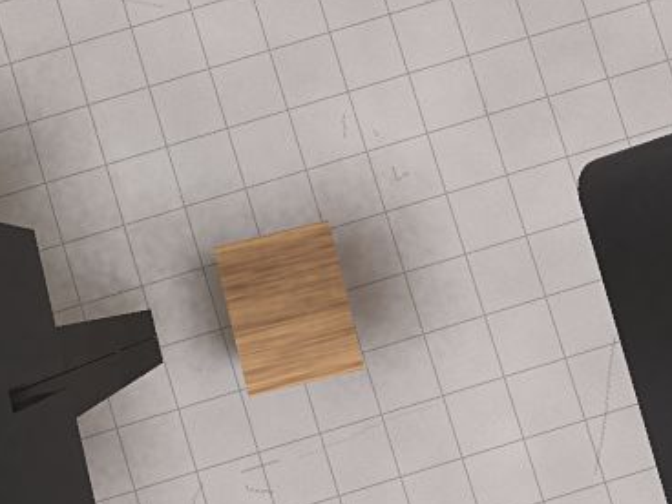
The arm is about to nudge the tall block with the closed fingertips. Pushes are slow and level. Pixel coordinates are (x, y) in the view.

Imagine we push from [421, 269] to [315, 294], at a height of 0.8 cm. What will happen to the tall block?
It slides along with almost no turn.
